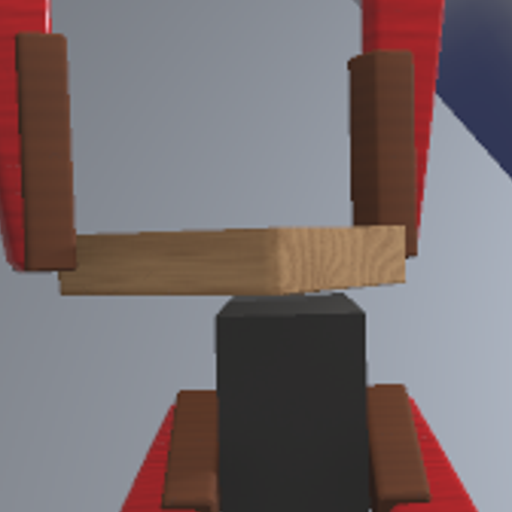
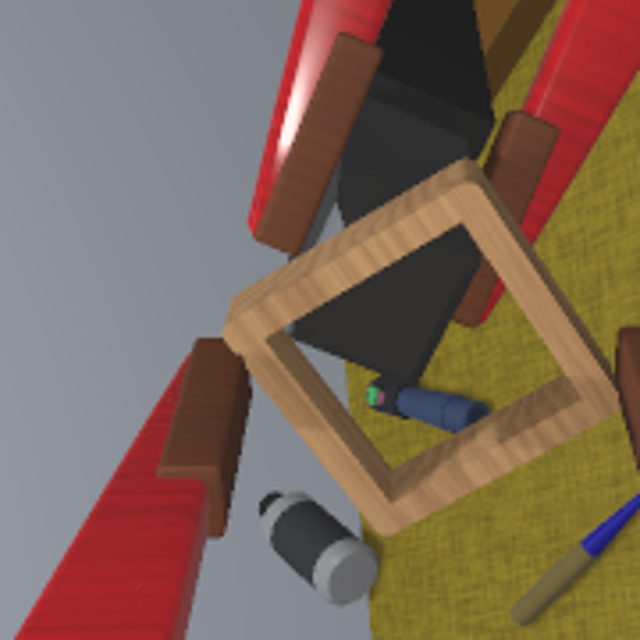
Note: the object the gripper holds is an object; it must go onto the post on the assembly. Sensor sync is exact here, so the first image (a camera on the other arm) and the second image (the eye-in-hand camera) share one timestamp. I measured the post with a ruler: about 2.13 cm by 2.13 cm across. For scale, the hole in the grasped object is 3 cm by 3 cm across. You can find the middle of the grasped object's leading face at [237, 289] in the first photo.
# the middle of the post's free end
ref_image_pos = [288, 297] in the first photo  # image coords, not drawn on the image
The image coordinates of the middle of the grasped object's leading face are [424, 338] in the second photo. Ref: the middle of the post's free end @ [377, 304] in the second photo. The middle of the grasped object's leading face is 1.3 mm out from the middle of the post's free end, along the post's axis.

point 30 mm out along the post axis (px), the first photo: [283, 93]
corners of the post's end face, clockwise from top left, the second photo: [343, 225], [462, 275], [408, 378], [293, 332]
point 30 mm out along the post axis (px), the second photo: [372, 417]
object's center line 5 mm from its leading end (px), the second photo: [424, 355]
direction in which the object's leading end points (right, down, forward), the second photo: [-0.02, -0.42, 0.91]
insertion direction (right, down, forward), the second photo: [-0.02, -0.42, 0.91]
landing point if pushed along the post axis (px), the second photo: [424, 333]
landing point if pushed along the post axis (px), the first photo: [238, 298]

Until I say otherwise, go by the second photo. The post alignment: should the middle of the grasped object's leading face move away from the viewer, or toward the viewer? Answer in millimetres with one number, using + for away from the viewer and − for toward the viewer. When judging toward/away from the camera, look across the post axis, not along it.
-4.4

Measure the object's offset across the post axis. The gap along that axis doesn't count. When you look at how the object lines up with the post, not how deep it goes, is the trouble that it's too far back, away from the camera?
Yes

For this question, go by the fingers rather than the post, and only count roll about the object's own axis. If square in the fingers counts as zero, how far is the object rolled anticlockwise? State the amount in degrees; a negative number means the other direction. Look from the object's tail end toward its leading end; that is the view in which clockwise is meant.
+31

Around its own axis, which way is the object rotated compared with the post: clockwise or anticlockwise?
clockwise

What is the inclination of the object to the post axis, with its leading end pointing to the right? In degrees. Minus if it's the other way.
0
